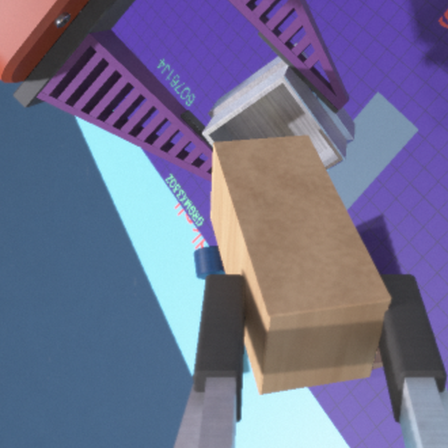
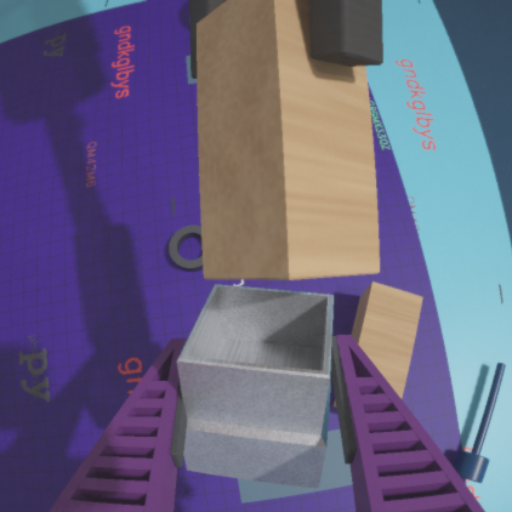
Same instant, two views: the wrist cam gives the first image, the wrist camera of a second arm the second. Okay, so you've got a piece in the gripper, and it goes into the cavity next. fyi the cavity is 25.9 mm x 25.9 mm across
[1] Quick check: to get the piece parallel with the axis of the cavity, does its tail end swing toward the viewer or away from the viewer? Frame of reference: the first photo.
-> toward
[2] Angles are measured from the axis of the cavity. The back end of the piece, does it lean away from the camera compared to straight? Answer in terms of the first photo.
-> Yes
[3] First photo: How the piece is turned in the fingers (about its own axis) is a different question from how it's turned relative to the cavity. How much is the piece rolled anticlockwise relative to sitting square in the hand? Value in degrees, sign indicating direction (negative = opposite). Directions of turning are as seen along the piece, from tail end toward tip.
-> -4
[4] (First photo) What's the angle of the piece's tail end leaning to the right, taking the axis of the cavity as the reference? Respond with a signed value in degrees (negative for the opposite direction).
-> 26
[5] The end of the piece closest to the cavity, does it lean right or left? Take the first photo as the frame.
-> It leans left.
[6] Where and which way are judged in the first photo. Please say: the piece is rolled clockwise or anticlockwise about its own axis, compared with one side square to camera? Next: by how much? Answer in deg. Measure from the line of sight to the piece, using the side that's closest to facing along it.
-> clockwise, 20°
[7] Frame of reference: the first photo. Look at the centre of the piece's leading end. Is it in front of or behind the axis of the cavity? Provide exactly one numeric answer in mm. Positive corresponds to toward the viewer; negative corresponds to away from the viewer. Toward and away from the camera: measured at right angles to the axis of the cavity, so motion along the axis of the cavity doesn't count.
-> -5.6
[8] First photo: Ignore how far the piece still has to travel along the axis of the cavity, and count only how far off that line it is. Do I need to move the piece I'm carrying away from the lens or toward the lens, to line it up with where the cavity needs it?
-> I need to move it toward the lens.
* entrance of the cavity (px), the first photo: x=272, y=146
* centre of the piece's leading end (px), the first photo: x=257, y=176
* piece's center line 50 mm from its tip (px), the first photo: x=312, y=320
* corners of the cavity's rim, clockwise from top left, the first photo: x=208, y=134, x=282, y=82, x=338, y=158, x=263, y=205
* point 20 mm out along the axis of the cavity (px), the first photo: x=262, y=172
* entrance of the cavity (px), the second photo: x=263, y=323
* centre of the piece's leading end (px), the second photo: x=291, y=275
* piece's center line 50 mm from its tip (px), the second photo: x=279, y=43
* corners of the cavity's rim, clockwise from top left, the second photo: x=218, y=286, x=327, y=296, x=322, y=370, x=185, y=355
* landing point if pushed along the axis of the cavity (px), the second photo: x=289, y=319
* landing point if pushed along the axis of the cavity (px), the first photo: x=263, y=162
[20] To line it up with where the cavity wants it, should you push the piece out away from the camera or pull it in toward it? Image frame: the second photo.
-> Pull in
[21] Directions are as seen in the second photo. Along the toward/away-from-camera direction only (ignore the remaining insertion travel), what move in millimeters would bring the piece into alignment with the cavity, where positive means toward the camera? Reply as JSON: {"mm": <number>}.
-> {"mm": 1.8}
